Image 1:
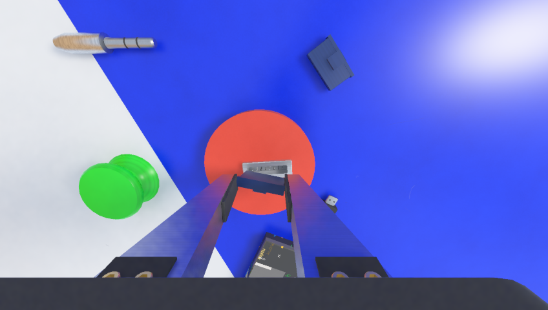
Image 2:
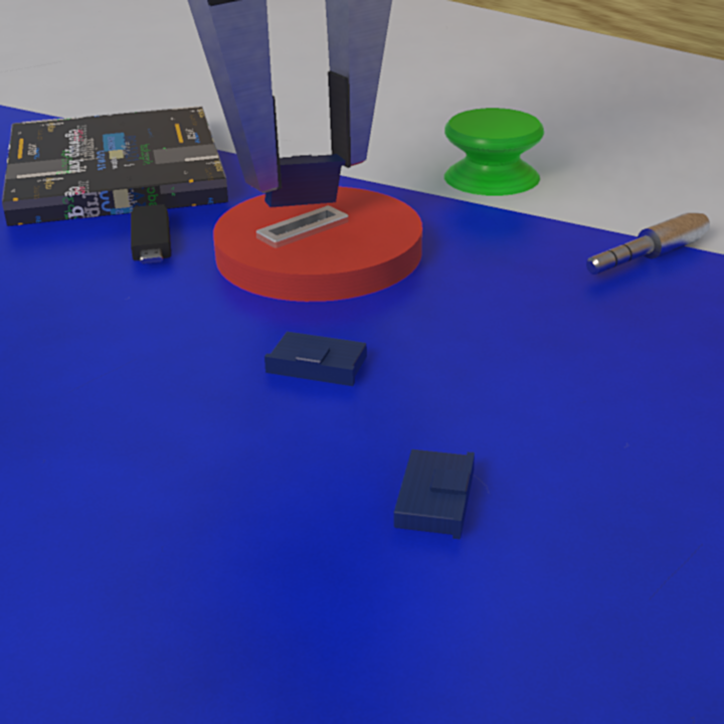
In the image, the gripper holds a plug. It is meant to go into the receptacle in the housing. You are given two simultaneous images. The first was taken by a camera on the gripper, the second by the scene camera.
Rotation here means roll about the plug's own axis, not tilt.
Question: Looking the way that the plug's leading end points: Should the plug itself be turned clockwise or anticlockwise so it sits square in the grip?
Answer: anticlockwise

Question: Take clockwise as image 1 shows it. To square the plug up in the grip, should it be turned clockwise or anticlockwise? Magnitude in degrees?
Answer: anticlockwise, 9 degrees

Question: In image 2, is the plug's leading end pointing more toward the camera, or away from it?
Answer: away

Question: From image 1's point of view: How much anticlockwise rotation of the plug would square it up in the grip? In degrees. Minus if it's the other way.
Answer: 9
